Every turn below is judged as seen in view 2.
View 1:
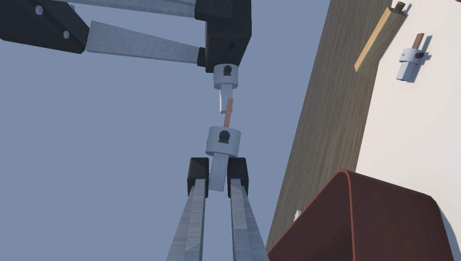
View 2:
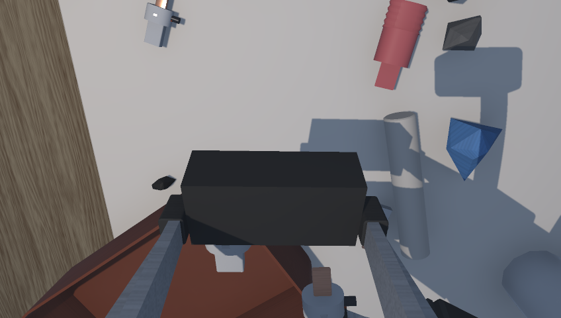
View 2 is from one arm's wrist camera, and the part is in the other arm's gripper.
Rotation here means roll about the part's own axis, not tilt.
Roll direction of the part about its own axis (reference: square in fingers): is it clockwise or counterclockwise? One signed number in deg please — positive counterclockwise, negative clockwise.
+1
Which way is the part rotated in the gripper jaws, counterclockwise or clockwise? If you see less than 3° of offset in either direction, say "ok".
ok
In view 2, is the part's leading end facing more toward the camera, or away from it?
toward
